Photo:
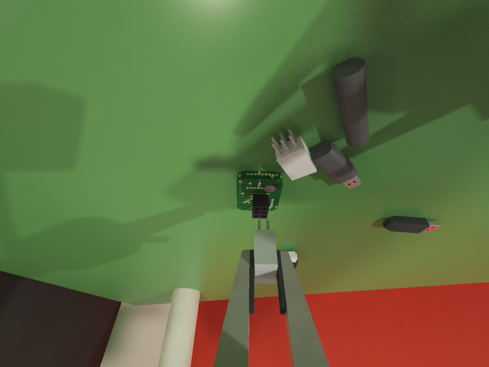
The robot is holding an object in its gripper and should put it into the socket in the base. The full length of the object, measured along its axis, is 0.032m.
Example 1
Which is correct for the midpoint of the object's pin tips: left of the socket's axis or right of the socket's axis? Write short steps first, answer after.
Tip at (263,226), socket at (260,213)
Gap along the axis ≈ 18.7 mm
Pushed straight in, it lands at (262,201)
Its miss has a component of 2.3 px right
Scale that way ≈ 1.45 px/mm
Offset = 2.3 / 1.45 = 1.6 mm
=> Right
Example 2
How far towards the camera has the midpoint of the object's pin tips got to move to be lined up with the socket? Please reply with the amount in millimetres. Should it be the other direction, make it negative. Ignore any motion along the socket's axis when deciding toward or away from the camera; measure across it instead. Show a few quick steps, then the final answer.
Tip at (263,226), socket at (260,213)
Gap along the axis ≈ 18.7 mm
Pushed straight in, it lands at (262,201)
Its miss has a component of 11.8 px towards the camera
Scale that way ≈ 0.79 px/mm
Offset = 11.8 / 0.79 = 14.9 mm
=> -14.9
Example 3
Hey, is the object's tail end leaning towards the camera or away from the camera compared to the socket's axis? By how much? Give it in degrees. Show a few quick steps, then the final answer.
If it were straight, the object would be seen about 62° from end-on
It's seen about 47° from end-on
Its tail end leans 62 - 47 = 15° towards the camera, so its tip points away from the camera
=> 15 degrees towards
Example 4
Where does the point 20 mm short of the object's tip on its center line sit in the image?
(264,254)
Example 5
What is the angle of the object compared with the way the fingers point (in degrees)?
0
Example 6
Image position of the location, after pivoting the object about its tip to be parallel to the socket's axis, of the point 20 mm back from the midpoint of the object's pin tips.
(264,259)
